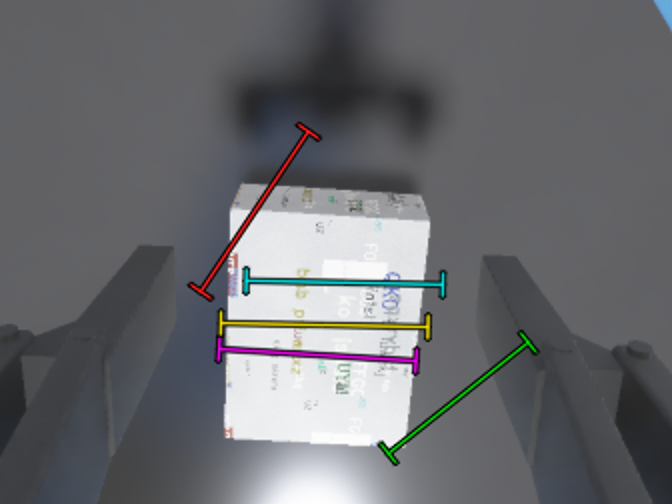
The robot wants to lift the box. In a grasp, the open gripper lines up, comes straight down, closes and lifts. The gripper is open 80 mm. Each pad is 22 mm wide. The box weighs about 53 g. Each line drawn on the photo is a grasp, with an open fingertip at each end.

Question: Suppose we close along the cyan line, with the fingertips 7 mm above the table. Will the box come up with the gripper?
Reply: No
